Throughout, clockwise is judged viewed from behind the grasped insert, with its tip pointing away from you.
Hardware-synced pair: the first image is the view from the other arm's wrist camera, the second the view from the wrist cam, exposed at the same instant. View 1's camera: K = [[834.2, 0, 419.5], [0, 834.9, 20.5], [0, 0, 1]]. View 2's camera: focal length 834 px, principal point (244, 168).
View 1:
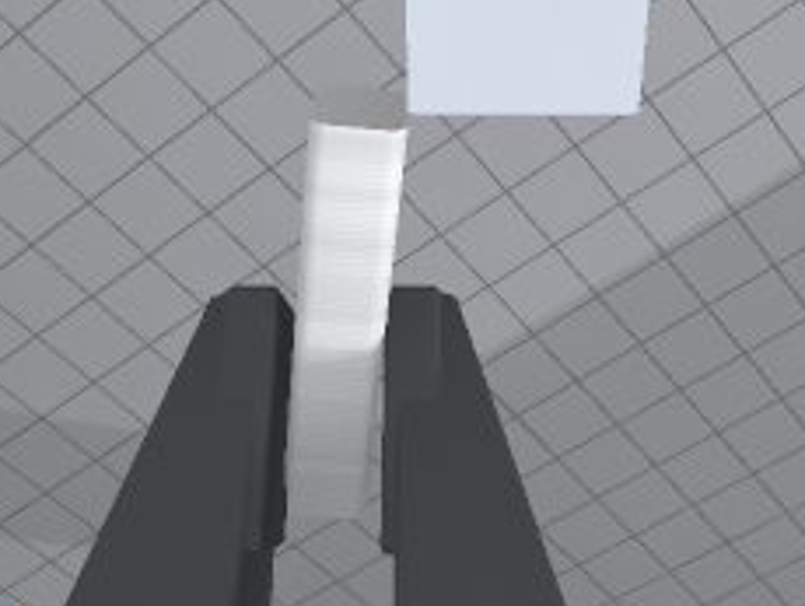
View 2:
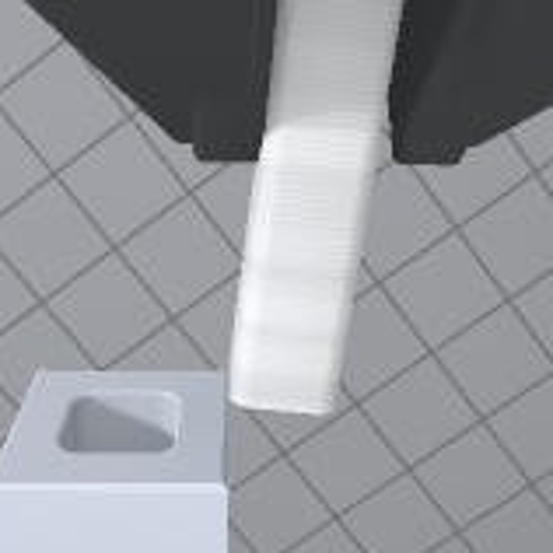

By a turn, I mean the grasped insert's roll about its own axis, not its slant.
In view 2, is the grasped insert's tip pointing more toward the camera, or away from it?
Away
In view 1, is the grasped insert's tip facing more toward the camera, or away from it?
Toward
